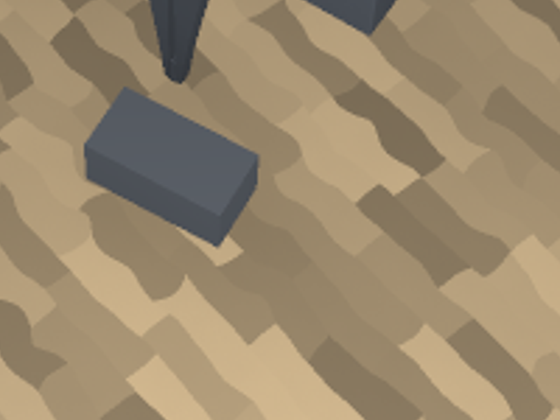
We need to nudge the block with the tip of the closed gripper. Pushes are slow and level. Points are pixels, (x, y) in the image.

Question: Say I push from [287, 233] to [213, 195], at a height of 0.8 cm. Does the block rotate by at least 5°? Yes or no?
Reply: No
